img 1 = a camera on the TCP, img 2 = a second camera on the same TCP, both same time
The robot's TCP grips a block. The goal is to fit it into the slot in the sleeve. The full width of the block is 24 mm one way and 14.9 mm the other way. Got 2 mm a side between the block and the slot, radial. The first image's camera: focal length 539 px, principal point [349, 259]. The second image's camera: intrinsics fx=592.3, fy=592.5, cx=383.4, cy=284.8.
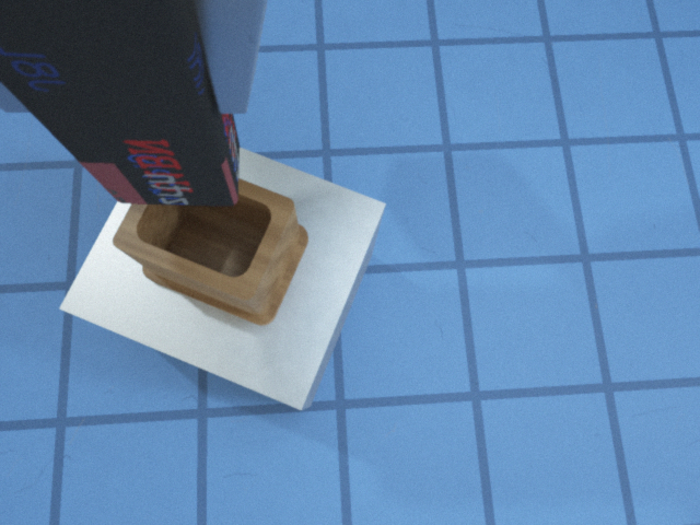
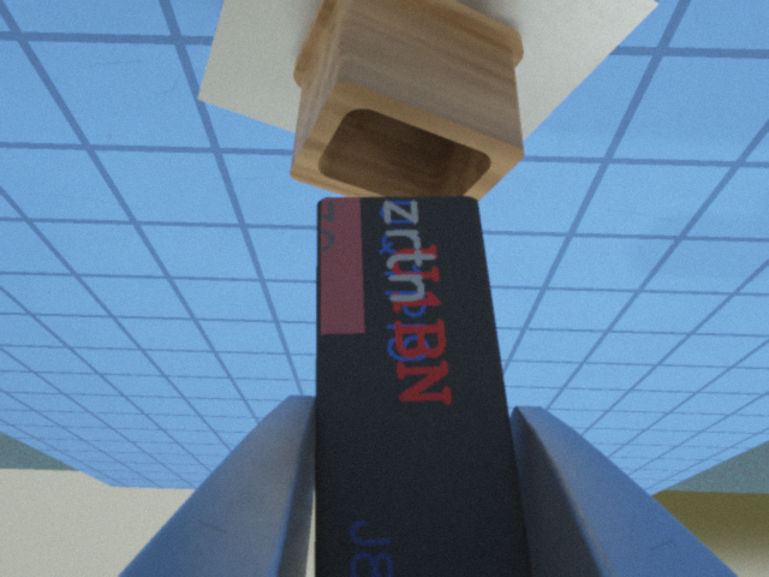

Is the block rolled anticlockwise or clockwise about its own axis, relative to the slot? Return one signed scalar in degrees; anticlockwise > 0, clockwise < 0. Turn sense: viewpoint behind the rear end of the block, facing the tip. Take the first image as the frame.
23
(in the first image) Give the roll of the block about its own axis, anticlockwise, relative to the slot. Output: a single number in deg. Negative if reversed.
23
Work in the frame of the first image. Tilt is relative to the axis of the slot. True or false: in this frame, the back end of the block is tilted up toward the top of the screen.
False
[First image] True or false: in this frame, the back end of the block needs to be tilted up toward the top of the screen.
True
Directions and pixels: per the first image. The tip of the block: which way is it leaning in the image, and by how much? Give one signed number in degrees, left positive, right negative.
5°
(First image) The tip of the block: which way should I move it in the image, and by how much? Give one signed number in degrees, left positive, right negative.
-5°
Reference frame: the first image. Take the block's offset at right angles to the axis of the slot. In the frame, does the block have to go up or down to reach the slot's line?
It has to go down in the frame.
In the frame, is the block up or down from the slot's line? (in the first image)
It's up from the line in the frame.
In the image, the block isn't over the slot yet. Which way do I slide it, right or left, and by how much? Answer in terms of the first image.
Right, 1.6 mm
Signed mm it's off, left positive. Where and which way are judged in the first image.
1.6 mm
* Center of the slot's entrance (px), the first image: [204, 222]
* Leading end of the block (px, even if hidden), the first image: [179, 171]
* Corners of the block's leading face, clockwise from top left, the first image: [124, 138], [237, 142], [234, 204], [119, 201]
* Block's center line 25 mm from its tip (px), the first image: [148, 113]
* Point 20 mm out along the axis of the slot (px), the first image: [180, 190]
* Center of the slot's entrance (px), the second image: [403, 165]
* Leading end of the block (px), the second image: [395, 222]
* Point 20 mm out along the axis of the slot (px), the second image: [401, 260]
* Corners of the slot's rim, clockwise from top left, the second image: [352, 102], [499, 158], [444, 215], [311, 172]
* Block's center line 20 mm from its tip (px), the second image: [403, 340]
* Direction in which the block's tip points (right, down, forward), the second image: [-0.05, -0.89, 0.46]
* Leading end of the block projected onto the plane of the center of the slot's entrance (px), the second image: [397, 143]
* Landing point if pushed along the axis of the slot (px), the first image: [199, 199]
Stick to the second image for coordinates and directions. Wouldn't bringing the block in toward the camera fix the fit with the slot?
No
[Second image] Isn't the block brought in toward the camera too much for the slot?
Yes
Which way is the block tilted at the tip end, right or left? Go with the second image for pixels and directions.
Left
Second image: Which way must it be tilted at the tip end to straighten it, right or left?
right
